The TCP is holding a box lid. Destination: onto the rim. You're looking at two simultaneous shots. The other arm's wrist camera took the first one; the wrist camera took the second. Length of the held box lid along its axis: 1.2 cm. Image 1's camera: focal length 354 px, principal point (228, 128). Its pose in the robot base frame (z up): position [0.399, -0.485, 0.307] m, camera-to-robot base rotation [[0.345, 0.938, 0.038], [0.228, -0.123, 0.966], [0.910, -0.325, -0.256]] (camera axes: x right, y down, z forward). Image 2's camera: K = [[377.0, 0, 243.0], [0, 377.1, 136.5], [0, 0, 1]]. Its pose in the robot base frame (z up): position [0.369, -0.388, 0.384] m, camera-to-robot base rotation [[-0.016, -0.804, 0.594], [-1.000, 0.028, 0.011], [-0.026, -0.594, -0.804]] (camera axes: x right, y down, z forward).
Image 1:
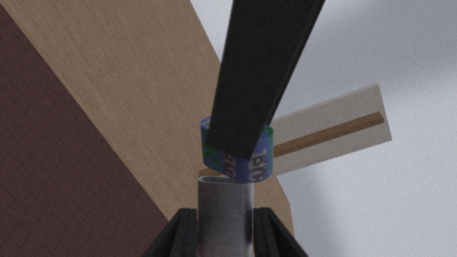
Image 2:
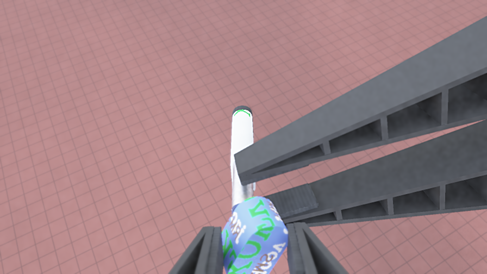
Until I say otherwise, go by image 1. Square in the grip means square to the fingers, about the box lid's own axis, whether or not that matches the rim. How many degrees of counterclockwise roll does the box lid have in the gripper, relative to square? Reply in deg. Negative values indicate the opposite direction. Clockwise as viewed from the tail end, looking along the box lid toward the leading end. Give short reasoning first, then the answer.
Across its leading end, its midline runs from (209, 154) to (267, 178)
Square in the fingers, that would run from (199, 163) to (275, 168)
So it's rolled about 31° clockwise
Answer: -31
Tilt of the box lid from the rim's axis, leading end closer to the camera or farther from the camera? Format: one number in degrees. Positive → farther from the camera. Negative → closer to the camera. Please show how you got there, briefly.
If it were straight, the box lid would be seen about 76° from end-on
It's seen about 60° from end-on
Its tail end leans 76 - 60 = 16° closer to the camera, so its leading end points farther from the camera
Answer: 16
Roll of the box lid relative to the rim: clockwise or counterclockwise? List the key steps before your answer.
Across its leading end, its midline runs from (209, 154) to (267, 178)
Matched to the rim, that would run from (199, 163) to (275, 168)
So it's rolled about 31° clockwise
Answer: clockwise
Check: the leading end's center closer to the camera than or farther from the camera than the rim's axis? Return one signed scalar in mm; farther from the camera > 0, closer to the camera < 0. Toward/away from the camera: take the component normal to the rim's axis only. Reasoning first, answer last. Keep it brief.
Image 1: leading end at (236, 165), rim at (225, 180)
Image 2: leading end at (245, 226), rim at (243, 223)
Let g be the gap along the axis, d the offset away from image 1's camera, and s the offset to the right in image 1
s ≈ 3.1 mm
In image 1 it looks 4.1 mm out along the axis: 0.96 g + 0.27 d = 4.1
In image 2 it looks 0.4 mm across the axis (right is positive): -0.97 d - 0.24 s = 0.4
Solving: g = 4.6 mm, d = -1.2 mm
Answer: -1.2
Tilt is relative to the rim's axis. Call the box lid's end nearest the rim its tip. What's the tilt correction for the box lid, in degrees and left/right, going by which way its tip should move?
3° left
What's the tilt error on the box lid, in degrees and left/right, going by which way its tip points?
3° right
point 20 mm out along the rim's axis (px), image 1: (227, 112)
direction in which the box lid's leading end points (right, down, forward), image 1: [0.04, 0.92, 0.40]
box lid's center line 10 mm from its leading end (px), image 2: (255, 251)
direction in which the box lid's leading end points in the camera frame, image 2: [-0.29, -0.49, 0.83]
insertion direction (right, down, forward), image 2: [0.00, -0.52, 0.85]
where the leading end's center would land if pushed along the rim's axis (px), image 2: (245, 215)
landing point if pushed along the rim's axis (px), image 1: (236, 181)
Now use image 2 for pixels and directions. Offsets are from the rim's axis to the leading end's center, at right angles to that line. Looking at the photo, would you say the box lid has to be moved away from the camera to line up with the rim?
Yes
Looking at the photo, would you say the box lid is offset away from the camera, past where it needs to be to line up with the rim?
No
